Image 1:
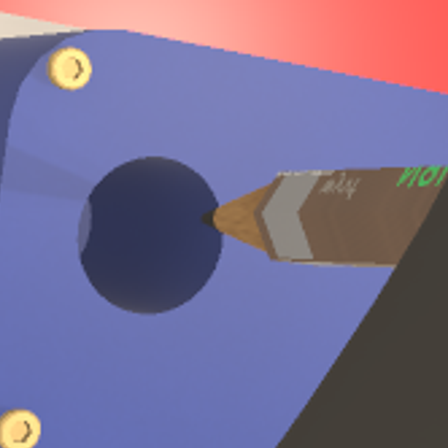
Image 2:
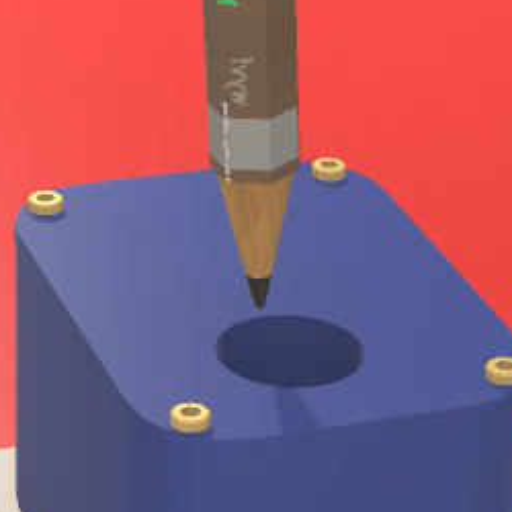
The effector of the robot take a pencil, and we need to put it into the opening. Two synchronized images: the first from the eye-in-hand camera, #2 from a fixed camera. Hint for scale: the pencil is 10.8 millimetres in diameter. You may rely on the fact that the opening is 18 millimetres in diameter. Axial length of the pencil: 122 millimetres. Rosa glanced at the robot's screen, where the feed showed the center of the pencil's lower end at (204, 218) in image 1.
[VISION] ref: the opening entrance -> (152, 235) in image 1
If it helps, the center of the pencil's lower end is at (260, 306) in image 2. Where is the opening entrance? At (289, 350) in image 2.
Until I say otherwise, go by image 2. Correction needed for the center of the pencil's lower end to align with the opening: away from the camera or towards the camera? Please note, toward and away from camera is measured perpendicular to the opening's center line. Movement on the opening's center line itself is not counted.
towards

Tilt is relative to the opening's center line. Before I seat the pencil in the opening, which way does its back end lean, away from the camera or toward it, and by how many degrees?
Away from the camera, by 2 degrees.

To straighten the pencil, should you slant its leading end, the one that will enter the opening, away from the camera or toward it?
away

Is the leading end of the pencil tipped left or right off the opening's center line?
right

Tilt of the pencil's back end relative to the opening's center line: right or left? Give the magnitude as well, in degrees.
left, 4°

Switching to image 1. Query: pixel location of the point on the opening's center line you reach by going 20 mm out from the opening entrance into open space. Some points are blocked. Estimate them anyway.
(238, 245)

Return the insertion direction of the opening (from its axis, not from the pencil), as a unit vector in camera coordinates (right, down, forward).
[-0.64, -0.01, 0.77]

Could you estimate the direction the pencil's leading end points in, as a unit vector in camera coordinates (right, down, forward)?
[-0.69, 0.03, 0.72]

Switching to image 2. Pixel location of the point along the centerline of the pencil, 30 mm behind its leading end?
(251, 70)

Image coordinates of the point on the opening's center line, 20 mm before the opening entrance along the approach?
(297, 199)

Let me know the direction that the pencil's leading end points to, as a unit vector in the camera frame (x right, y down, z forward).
[0.02, 0.87, 0.49]

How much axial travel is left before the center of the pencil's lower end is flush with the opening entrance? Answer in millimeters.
4.3 mm

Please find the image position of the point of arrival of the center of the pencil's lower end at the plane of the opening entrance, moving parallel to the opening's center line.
(258, 338)

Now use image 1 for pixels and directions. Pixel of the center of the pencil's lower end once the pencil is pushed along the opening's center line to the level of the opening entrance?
(187, 217)
